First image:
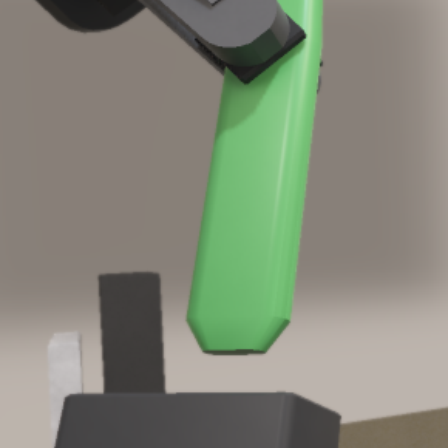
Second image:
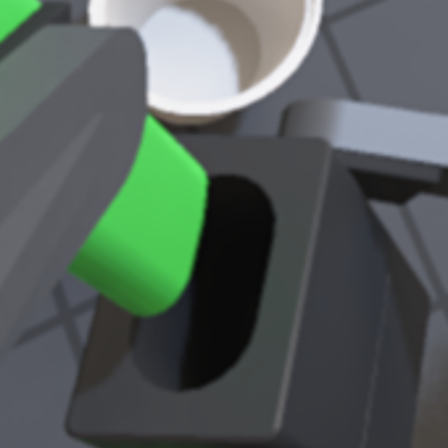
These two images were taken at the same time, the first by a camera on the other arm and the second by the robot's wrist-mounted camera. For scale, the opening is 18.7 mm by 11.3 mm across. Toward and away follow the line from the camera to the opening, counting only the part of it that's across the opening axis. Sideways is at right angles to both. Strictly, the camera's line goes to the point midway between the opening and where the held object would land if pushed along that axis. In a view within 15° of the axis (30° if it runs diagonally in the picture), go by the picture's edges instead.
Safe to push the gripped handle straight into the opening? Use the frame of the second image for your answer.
Yes. It's lined up and straight, so guide it straight in.
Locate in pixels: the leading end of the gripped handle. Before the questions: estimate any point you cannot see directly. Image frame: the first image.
(234, 352)
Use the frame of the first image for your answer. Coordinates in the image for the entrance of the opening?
(214, 404)
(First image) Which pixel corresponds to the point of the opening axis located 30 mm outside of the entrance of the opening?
(247, 178)
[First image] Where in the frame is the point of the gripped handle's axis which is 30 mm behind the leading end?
(263, 136)
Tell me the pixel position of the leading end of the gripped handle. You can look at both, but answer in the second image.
(177, 246)
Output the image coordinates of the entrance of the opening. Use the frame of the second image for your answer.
(204, 278)
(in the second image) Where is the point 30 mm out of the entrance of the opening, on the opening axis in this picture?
(96, 184)
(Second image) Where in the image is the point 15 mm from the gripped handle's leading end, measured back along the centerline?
(122, 201)
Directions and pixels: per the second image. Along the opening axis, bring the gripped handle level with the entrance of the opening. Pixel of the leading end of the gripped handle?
(197, 264)
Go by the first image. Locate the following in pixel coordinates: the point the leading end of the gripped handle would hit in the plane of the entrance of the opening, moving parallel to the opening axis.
(226, 405)
